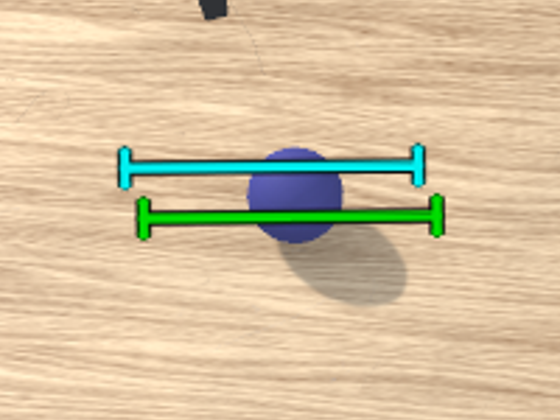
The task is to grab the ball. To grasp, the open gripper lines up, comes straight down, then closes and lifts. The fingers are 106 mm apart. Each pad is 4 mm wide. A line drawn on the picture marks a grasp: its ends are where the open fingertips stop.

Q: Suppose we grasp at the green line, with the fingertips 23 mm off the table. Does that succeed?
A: No.
